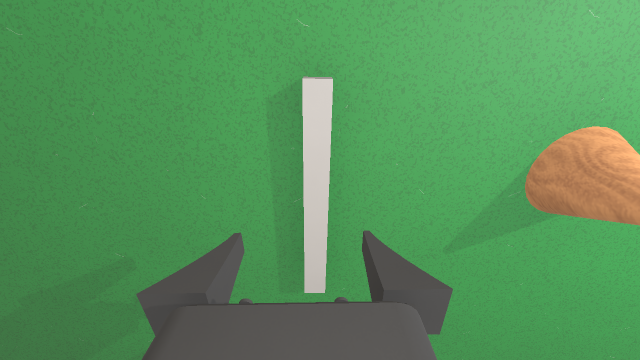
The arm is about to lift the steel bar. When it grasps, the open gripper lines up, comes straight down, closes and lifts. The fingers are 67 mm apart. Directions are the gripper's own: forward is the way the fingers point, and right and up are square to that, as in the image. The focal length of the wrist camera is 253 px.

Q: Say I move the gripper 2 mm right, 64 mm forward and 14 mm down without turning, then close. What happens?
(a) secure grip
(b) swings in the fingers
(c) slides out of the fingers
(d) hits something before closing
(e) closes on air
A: a

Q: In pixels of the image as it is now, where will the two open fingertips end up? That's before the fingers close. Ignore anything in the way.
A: (268, 203) and (351, 202)

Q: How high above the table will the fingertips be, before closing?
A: 13 mm
